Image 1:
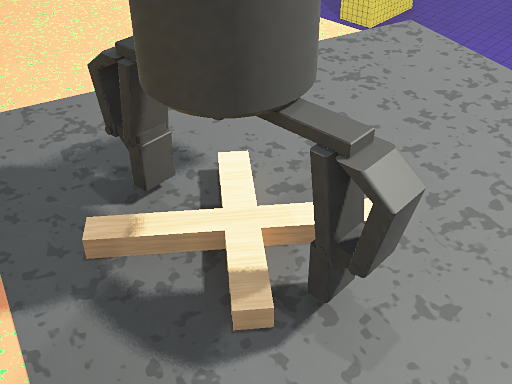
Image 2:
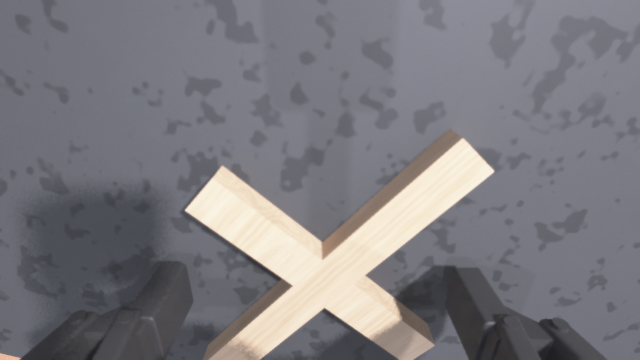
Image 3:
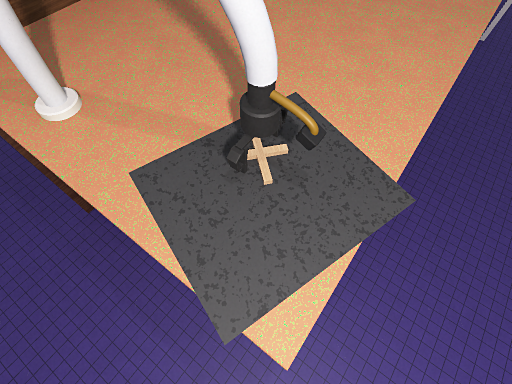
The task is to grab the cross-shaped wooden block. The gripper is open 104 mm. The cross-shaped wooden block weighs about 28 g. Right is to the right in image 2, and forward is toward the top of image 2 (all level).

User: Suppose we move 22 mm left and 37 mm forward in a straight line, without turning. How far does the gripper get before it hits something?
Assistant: About 27 mm
